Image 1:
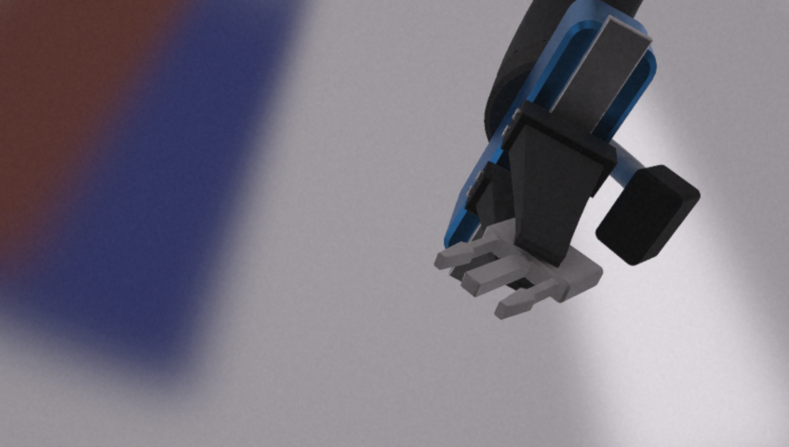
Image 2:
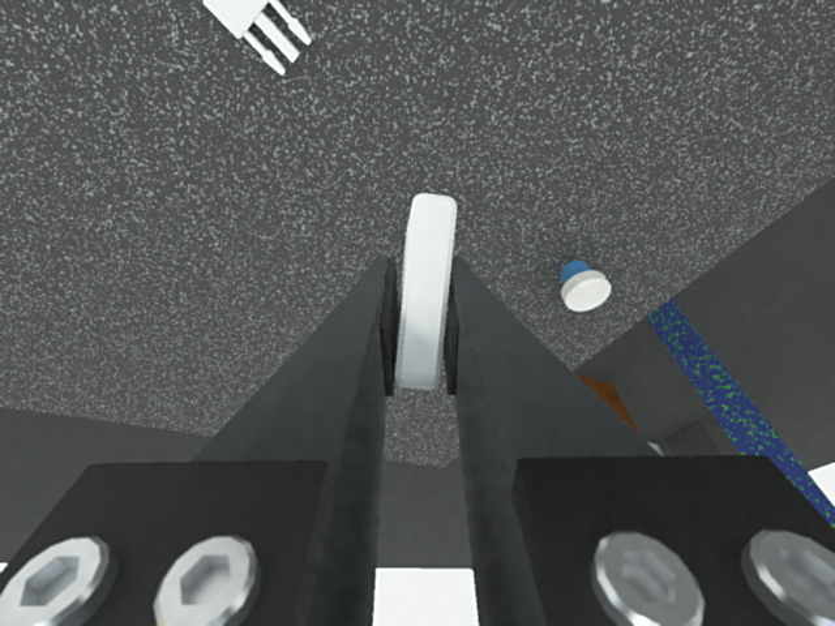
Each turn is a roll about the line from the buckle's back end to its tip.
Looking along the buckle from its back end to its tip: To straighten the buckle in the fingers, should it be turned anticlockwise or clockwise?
Anticlockwise
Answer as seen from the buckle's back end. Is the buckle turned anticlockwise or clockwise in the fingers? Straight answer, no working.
Clockwise
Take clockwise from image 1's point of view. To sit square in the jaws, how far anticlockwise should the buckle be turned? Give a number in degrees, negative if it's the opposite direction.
-7.0
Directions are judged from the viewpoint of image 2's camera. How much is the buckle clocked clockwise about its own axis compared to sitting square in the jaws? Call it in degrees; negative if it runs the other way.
+7.0
